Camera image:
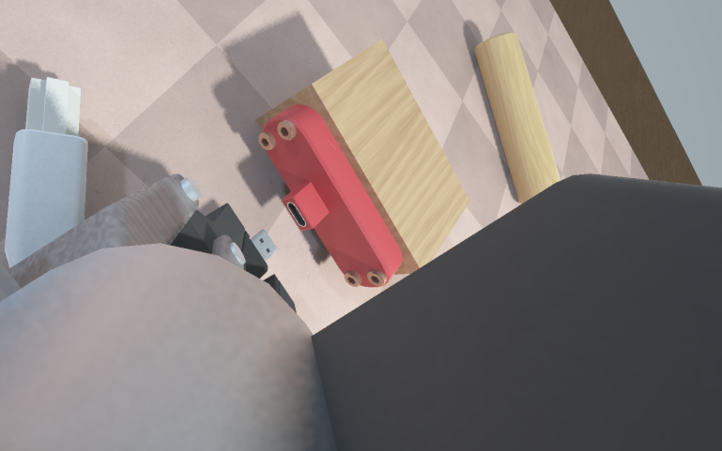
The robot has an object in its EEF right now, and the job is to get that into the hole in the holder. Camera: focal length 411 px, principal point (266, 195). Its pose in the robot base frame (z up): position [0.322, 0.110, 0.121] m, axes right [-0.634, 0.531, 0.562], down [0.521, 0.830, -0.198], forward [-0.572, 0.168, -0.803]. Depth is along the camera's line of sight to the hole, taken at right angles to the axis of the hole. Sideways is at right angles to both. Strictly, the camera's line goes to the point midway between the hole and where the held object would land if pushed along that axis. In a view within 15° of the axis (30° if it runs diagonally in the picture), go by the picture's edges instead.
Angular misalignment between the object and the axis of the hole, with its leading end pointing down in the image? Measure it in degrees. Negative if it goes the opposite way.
0

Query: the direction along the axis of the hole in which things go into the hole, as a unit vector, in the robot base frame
[-1.00, 0.00, 0.00]

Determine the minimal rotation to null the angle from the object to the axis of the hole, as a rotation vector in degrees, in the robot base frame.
[0, 0, 0]

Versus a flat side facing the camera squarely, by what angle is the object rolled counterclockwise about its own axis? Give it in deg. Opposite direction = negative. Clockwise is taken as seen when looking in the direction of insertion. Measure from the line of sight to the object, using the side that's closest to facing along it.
-18

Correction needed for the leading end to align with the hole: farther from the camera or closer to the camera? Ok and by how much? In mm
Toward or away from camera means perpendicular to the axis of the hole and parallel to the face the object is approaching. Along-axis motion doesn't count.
closer, 0.3 mm

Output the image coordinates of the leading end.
(269, 239)

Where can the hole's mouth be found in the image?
(296, 214)

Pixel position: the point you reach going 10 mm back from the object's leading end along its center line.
(248, 259)

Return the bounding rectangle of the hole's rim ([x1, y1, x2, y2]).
[288, 203, 305, 225]

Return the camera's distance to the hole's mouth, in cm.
13.5 cm

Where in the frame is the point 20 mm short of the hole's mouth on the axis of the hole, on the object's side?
(257, 251)

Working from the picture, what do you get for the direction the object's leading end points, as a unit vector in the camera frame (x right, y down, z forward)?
[0.63, -0.52, 0.57]

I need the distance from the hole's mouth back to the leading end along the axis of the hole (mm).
14.0 mm

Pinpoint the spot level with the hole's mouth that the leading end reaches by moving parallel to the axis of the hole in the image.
(296, 214)
